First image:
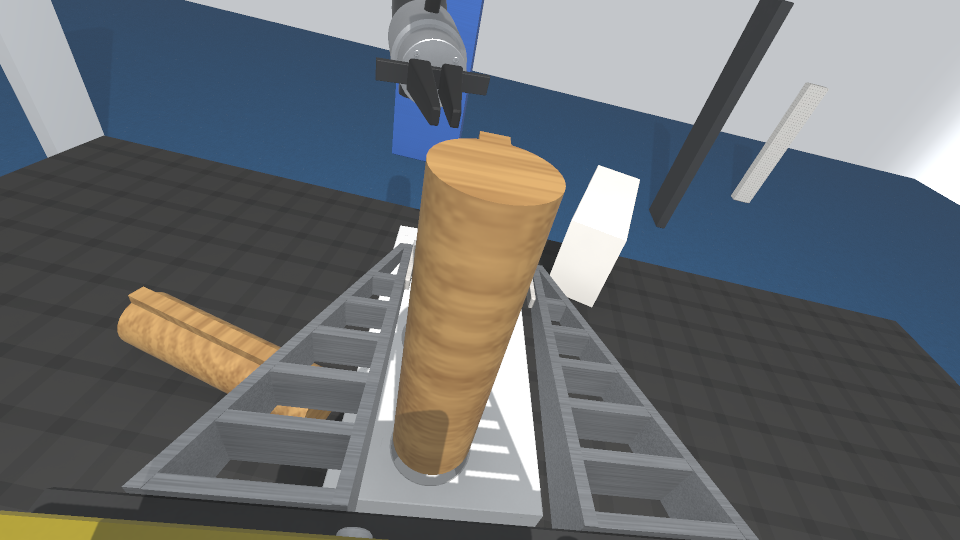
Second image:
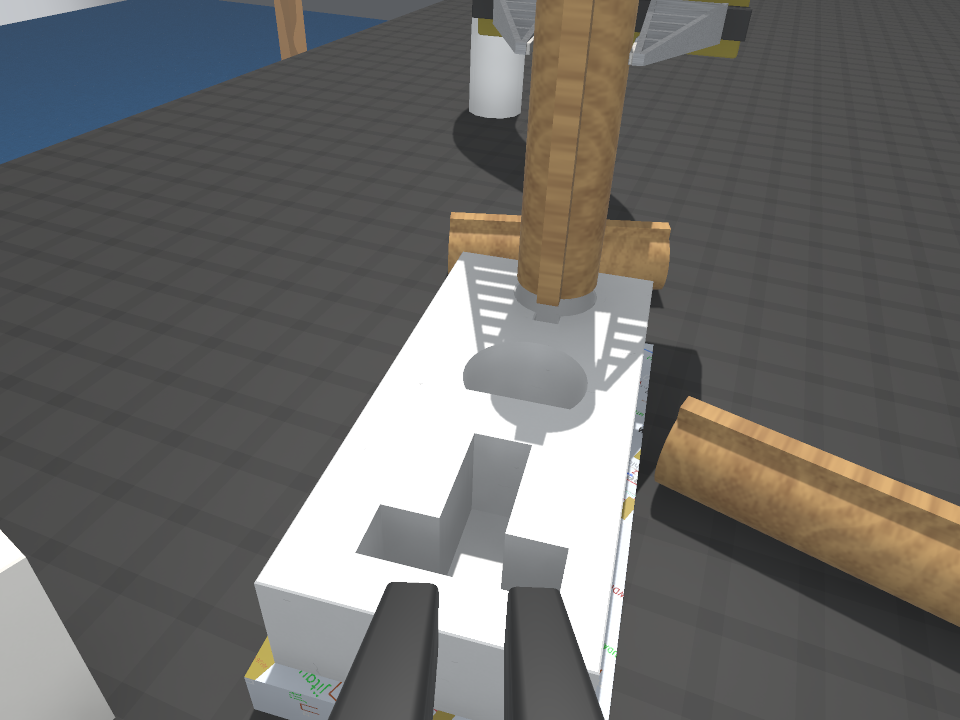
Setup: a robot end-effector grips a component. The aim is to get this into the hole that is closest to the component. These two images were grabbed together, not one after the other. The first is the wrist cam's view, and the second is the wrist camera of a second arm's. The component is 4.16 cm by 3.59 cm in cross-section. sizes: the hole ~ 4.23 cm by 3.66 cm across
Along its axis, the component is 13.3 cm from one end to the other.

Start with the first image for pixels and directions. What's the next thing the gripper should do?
It's lined up and straight, so push it straight in.
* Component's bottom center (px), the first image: (432, 434)
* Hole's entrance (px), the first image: (430, 443)
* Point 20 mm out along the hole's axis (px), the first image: (436, 421)
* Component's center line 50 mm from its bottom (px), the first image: (449, 367)
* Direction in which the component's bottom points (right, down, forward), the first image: [-0.20, 0.76, 0.62]
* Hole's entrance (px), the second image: (555, 293)
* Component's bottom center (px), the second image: (557, 278)
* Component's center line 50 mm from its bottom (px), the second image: (568, 170)
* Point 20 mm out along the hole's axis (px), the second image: (559, 254)
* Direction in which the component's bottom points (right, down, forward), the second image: [-0.03, 0.81, 0.59]
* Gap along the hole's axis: 8.1 mm
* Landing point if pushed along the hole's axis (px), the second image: (555, 293)
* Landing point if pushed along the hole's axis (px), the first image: (430, 443)
